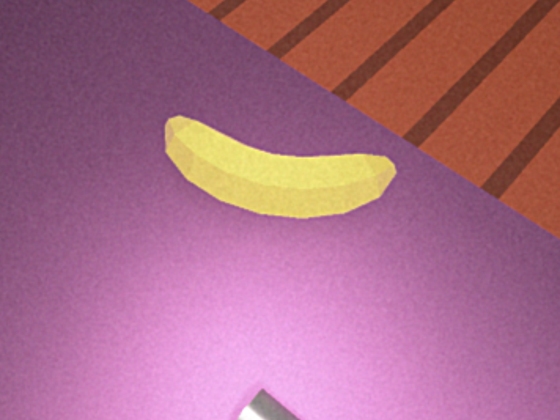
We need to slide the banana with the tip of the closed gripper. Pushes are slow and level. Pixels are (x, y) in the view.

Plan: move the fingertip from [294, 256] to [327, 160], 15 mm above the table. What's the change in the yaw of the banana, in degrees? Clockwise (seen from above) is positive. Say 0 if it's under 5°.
-40
